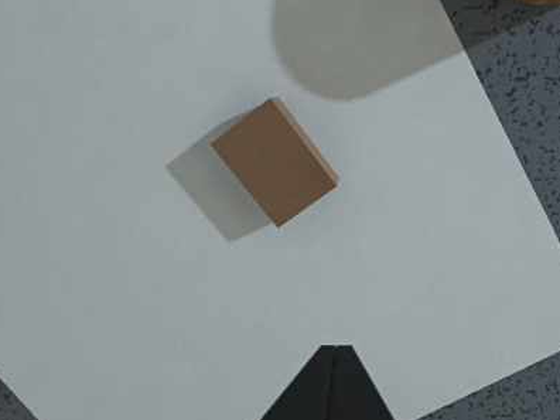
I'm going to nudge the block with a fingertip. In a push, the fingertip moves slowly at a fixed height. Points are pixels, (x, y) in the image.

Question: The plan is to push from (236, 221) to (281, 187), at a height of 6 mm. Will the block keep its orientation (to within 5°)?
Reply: No

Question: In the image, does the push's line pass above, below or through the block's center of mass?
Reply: Below it

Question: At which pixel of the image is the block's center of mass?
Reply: (278, 162)
